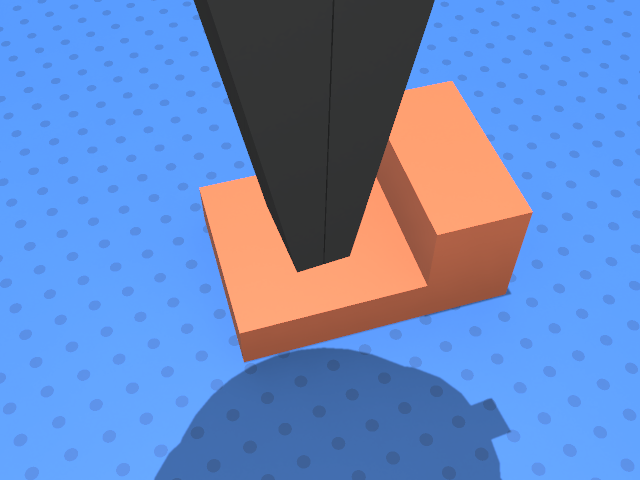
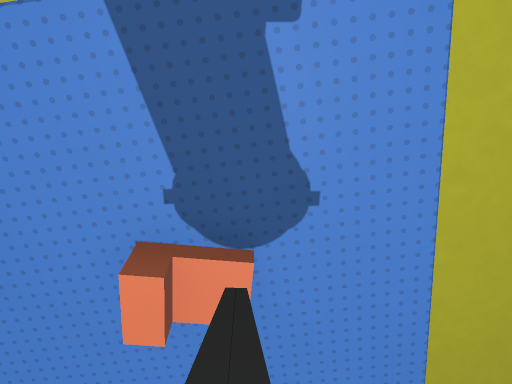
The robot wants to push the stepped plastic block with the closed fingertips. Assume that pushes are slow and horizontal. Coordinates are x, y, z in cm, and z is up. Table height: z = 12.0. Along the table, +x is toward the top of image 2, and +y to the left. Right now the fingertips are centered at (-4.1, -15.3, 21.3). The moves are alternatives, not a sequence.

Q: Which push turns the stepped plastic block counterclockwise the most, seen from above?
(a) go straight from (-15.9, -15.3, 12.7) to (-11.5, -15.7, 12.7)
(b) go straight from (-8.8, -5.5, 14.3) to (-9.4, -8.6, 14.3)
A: (a)

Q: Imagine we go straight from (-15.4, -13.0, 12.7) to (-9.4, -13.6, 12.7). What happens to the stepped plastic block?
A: It slides, and turns counterclockwise by about 40° (seen from above).

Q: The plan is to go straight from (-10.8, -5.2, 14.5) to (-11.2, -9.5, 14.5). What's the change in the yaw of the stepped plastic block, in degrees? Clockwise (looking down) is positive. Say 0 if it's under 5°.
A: -13

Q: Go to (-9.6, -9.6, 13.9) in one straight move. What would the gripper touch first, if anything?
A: The stepped plastic block

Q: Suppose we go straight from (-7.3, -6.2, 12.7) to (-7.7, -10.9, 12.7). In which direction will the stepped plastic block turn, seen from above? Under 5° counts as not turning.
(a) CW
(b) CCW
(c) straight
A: a

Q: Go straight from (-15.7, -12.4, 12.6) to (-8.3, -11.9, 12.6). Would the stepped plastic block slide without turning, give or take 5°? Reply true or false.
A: false

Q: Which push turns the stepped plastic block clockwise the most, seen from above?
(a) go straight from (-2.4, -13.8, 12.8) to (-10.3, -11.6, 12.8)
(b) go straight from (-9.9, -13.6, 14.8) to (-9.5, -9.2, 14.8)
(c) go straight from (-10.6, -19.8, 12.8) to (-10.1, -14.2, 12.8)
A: (a)

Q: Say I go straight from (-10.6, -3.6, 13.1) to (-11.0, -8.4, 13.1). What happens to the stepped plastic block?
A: It slides, and turns counterclockwise by about 10° (seen from above).

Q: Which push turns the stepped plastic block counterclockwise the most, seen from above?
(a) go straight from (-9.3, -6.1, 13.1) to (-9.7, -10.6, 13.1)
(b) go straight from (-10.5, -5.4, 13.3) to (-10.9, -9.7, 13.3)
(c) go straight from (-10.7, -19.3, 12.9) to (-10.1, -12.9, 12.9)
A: (b)
